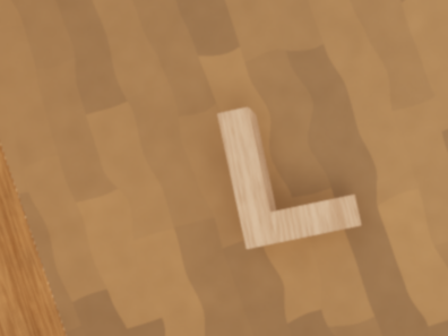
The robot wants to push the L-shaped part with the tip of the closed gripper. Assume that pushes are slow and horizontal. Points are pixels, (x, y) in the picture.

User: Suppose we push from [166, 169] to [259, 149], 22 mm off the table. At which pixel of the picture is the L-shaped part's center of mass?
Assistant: [276, 194]

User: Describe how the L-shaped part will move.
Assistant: It slides, and turns clockwise by about 20° (seen from above).
